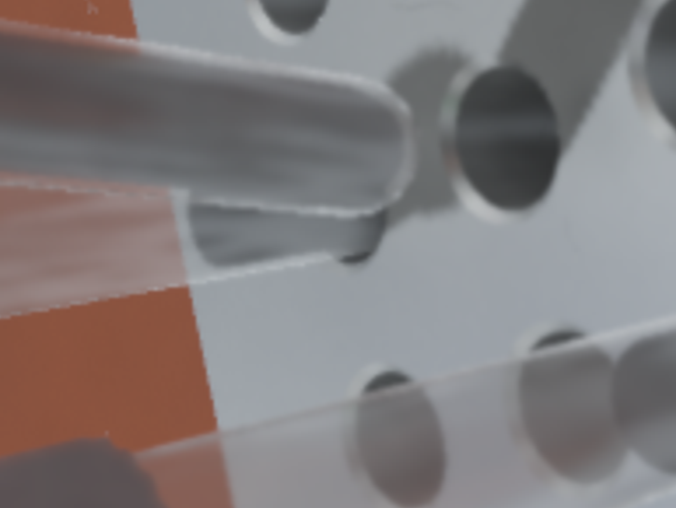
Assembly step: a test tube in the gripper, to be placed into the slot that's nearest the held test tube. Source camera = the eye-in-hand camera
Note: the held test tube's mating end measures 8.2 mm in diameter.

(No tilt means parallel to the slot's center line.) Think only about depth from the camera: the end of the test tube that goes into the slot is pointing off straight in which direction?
Away from the camera

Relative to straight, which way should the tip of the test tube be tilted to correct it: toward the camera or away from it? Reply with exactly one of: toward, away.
toward

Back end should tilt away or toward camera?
away

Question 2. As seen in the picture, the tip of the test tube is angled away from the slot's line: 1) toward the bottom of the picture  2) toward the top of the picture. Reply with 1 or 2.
1
